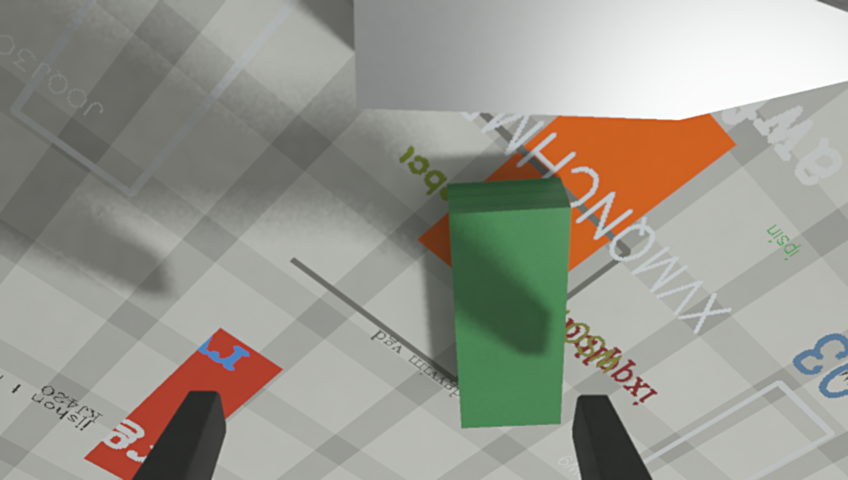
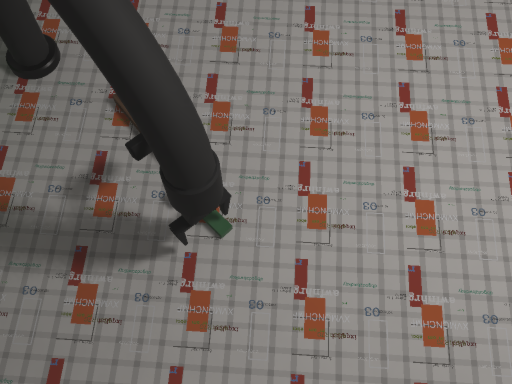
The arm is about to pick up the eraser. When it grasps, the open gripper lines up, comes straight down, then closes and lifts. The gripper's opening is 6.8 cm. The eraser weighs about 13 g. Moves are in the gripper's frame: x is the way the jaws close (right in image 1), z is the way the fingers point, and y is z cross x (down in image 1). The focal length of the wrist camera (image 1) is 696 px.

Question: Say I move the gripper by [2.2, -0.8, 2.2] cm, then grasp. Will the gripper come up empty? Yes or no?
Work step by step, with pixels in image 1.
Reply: Open fingertips: [347, 306] and [664, 310]
Their height above the table: 0.6 cm
Way in: clear.
The fingers overlap it by 0.7 cm from their tips.
Width at the pads: 2.2 cm
Once gripped, the pads press on it head-on.
Weight: about 13 g
Center of mass: [507, 311], 0.1 cm horizontally from the middle of where it's gripped
The pads can hold that.
Answer: No

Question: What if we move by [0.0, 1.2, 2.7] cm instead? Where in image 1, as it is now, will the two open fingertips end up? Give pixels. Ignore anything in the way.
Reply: [259, 362] and [547, 365]
